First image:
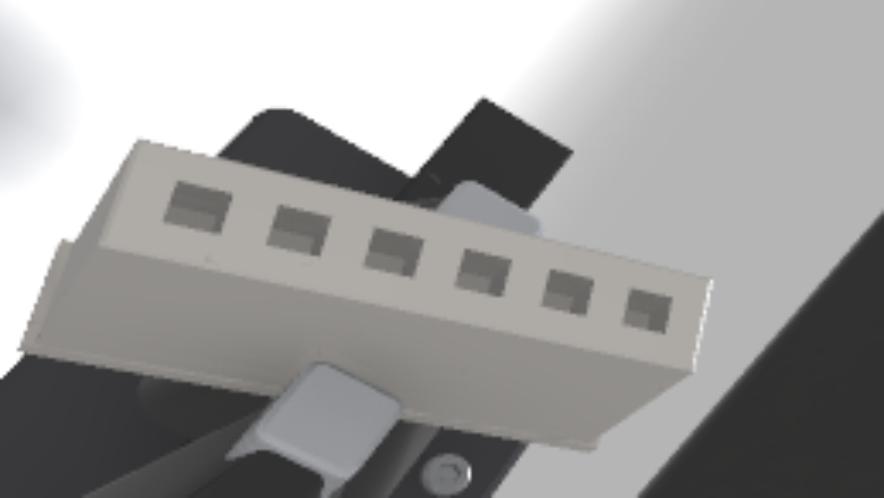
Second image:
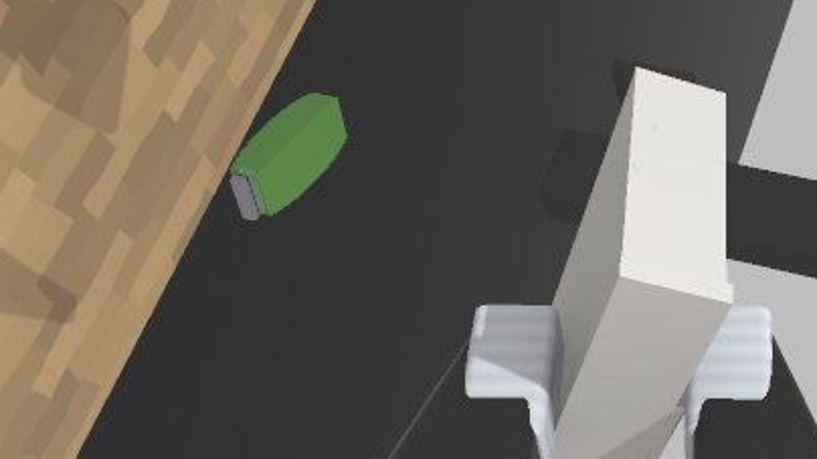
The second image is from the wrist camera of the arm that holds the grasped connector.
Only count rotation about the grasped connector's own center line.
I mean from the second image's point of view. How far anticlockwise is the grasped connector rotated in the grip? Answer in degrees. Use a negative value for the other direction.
-20
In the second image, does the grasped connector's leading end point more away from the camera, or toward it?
away
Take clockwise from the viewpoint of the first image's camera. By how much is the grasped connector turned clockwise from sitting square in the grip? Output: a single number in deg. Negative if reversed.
-20
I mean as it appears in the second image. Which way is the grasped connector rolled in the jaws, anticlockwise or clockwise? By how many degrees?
20° clockwise
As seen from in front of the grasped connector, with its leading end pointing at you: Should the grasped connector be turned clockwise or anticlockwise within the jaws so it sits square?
clockwise
